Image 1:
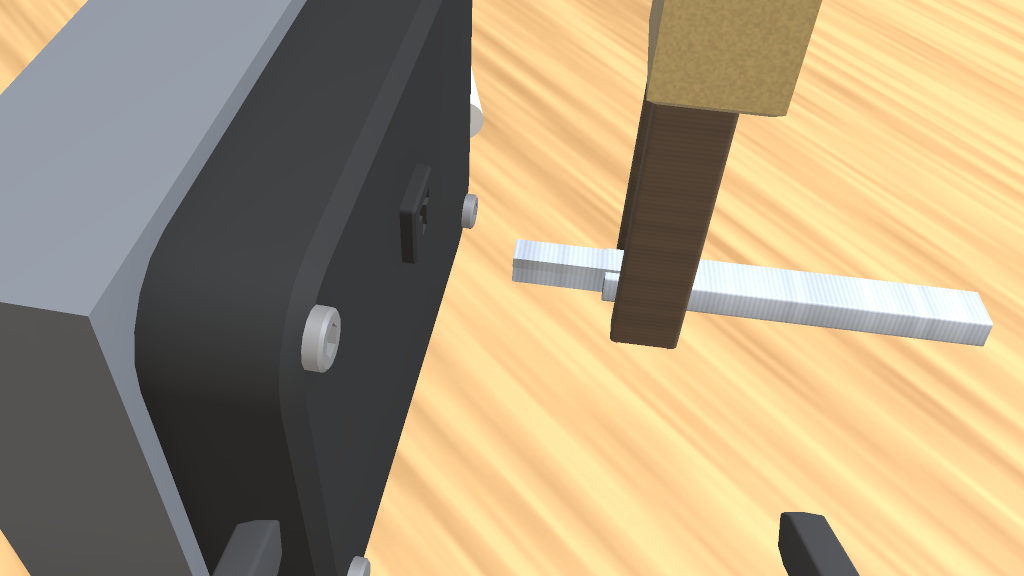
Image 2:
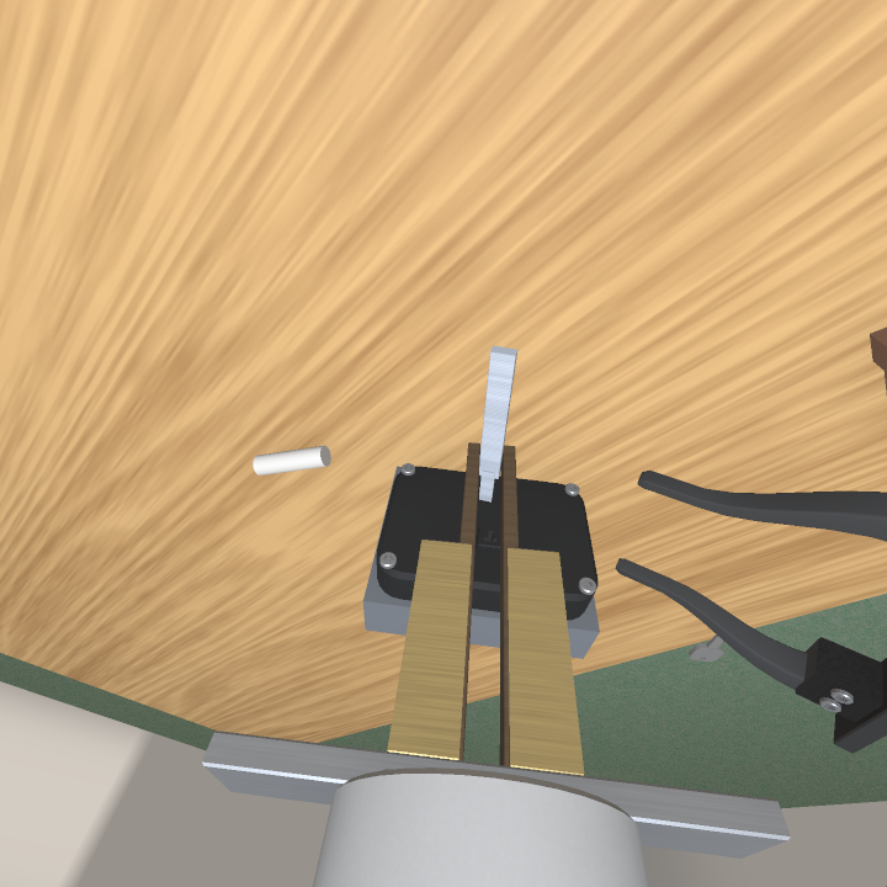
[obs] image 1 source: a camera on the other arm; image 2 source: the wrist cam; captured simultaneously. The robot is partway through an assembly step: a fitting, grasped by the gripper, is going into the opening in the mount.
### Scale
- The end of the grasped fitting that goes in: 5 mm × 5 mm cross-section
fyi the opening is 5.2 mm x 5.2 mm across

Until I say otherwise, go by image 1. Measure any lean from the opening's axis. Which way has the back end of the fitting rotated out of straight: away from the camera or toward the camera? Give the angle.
Away from the camera, 2°

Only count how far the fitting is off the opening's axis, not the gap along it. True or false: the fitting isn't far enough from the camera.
False

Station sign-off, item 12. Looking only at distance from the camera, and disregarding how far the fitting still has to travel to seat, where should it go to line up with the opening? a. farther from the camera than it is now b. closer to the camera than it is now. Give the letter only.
b

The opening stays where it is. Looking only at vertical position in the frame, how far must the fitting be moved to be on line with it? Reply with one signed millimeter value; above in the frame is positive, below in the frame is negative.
+4.6 mm

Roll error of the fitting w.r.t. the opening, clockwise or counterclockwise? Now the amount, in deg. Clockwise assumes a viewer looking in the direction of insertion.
11° clockwise
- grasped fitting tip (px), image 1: (513, 263)
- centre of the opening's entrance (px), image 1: (424, 215)
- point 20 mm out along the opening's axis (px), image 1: (574, 237)
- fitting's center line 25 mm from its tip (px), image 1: (691, 284)
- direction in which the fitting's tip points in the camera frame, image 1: [-0.99, -0.12, 0.04]
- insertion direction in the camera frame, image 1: [-0.98, -0.15, 0.08]
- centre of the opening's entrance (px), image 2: (490, 536)
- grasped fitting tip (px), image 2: (486, 496)
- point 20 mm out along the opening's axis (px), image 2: (498, 502)
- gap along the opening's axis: 11.8 mm
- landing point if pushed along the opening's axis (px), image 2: (482, 515)
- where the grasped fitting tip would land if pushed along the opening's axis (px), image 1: (431, 250)
